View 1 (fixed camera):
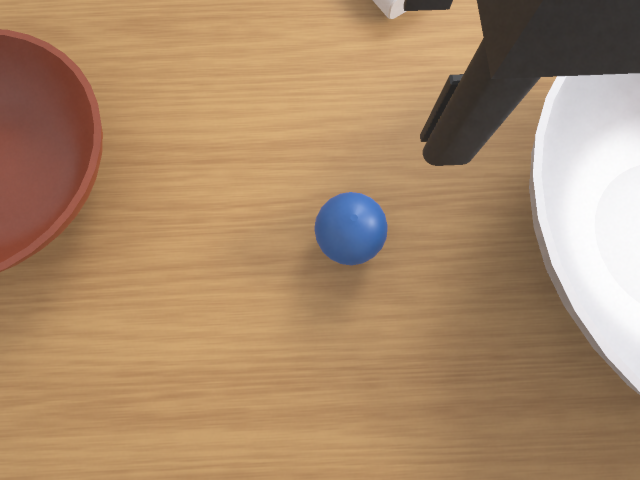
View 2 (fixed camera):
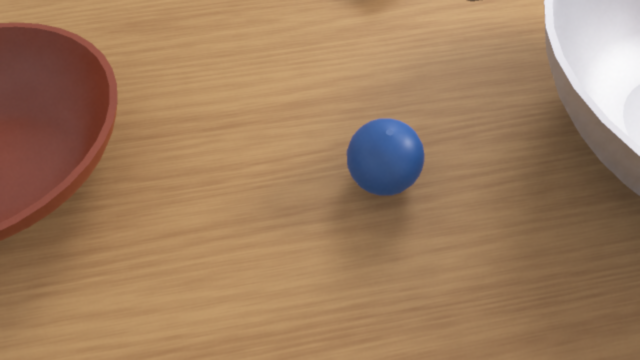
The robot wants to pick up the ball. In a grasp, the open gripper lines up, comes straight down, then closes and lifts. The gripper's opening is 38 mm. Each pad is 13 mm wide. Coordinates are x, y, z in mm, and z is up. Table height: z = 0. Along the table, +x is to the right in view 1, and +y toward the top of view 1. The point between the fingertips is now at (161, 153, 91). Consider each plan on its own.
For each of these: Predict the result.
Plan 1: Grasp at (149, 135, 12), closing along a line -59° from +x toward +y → It's held firmly, and lifts cleanly.
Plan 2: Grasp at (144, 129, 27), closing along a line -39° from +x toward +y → It slips out of the fingers as they lift.
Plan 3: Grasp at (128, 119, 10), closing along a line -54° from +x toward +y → A finger catches its edge, and pushes it aside.
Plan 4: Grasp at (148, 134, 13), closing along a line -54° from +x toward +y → It's held firmly, and lifts cleanly.
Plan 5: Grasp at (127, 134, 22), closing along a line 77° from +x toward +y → It slips out as the fingers close.
